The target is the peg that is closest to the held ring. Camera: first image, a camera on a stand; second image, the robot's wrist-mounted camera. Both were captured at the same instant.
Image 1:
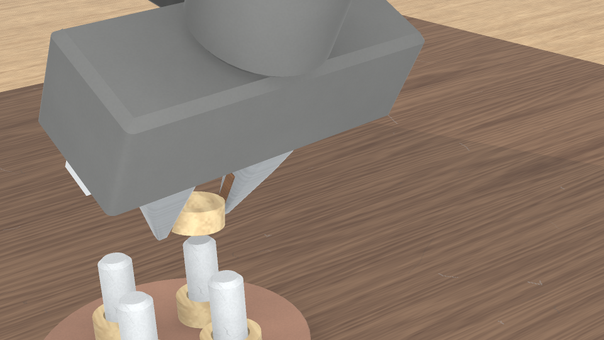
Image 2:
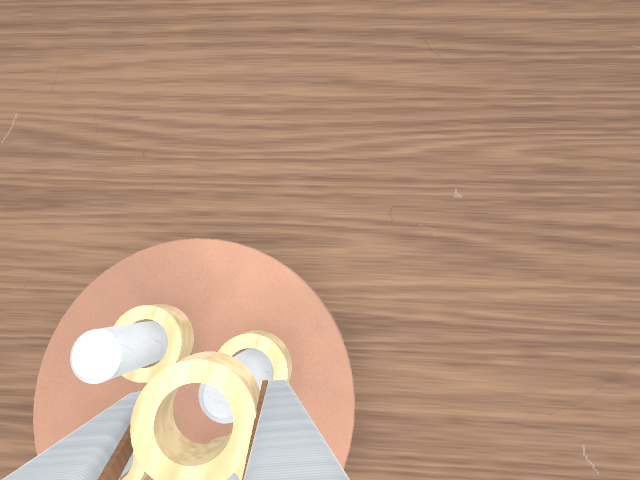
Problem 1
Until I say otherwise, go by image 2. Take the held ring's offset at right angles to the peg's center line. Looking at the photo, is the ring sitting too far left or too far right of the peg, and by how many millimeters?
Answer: Too far left, 1.1 mm

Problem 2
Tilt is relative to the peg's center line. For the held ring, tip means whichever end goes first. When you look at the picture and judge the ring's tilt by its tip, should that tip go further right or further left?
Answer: The tip should go further right.

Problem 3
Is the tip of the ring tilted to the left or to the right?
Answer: The tip is tilted to the left.
